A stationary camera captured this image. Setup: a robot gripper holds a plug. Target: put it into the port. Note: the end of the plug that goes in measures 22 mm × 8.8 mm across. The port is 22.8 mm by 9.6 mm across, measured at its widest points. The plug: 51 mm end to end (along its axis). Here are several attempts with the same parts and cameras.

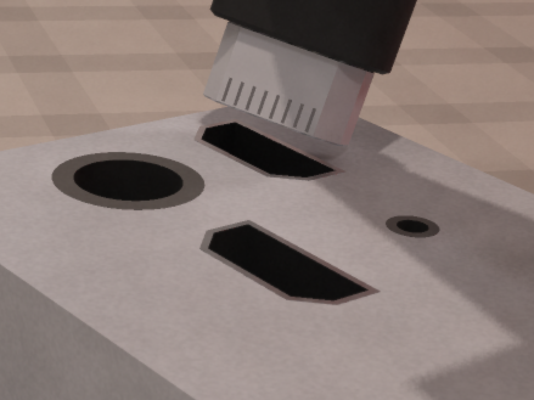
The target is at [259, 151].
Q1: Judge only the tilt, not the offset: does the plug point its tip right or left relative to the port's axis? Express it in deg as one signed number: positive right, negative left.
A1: -14

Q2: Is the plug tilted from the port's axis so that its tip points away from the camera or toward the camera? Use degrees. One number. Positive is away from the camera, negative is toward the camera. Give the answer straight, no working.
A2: -16

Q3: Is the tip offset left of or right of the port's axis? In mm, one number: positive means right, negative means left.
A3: 1.3

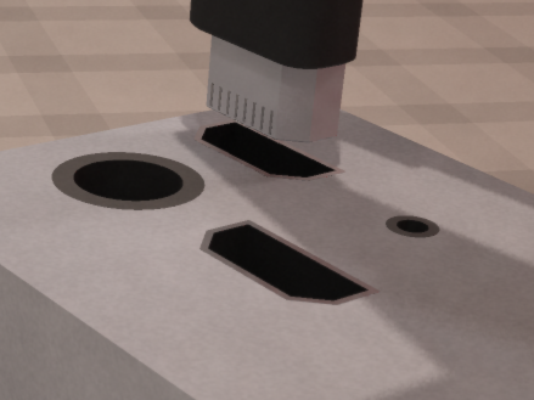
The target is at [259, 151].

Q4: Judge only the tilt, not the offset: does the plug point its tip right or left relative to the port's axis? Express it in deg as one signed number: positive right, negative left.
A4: 0

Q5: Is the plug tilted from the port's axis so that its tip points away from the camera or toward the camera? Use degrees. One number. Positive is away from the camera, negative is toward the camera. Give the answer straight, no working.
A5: 0

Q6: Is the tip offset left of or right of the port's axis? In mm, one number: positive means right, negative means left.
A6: 0.0

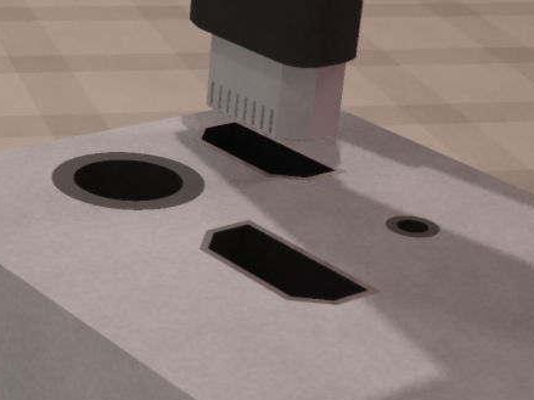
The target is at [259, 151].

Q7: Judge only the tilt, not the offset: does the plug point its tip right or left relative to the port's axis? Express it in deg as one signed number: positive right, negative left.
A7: 0

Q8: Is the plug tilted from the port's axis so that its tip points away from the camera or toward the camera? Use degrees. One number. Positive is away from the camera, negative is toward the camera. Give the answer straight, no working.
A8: 0

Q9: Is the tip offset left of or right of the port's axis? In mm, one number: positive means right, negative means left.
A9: 0.0

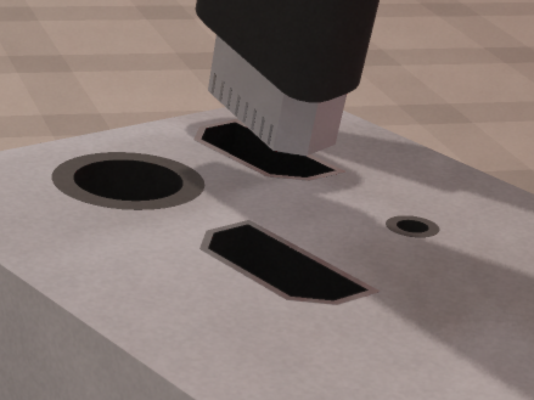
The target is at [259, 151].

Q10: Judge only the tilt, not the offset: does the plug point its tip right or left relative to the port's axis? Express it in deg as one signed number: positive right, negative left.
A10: -4

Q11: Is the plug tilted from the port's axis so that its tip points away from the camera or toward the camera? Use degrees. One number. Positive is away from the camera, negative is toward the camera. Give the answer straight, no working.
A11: 18

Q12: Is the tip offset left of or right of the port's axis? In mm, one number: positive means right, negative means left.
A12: 0.0

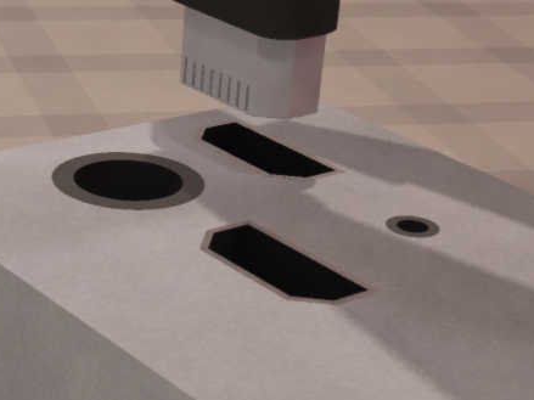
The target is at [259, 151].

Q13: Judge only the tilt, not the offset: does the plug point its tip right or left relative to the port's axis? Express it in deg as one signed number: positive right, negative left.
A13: 0

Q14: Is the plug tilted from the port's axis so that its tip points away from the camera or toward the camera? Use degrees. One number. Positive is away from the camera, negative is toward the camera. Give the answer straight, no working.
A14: 0

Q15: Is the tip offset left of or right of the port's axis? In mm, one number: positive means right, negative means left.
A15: -3.6

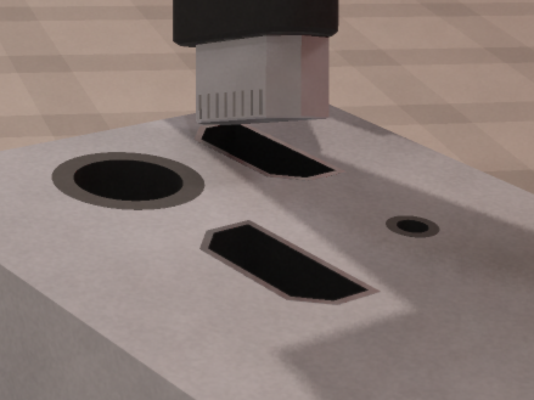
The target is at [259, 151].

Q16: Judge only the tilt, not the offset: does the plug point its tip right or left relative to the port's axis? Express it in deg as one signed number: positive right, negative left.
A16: 6

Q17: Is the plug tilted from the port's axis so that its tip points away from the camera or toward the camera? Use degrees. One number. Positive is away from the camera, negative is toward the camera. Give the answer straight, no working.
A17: -22

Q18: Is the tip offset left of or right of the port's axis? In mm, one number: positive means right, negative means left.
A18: -1.3

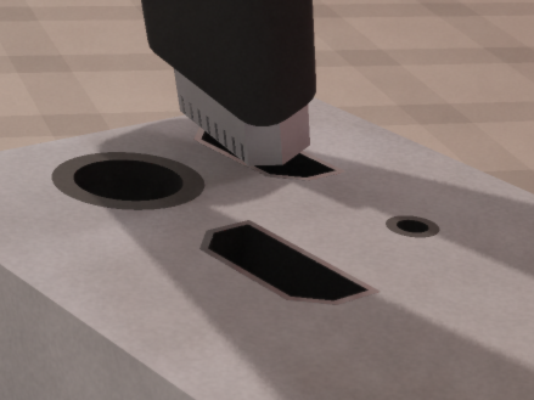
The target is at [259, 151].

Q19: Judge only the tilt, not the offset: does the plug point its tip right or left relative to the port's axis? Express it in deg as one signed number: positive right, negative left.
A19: 8

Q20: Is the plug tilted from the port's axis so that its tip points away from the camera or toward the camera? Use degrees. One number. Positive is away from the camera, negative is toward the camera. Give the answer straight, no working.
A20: 27

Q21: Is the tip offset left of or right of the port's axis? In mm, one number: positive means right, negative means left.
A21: -3.7

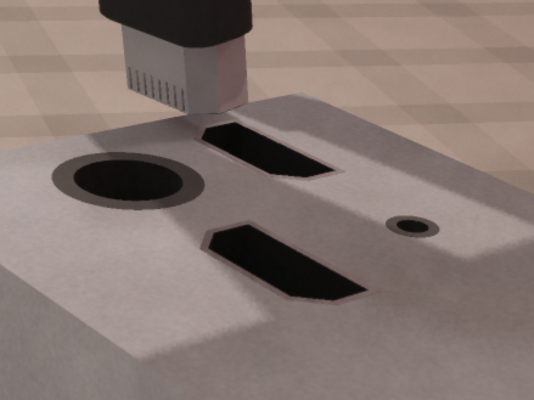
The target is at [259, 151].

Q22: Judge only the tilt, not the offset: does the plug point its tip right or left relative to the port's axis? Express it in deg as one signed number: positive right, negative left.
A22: 8

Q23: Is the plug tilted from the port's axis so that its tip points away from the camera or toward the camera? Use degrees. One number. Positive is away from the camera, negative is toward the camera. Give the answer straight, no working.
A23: 4

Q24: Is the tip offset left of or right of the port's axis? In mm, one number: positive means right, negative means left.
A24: -12.6
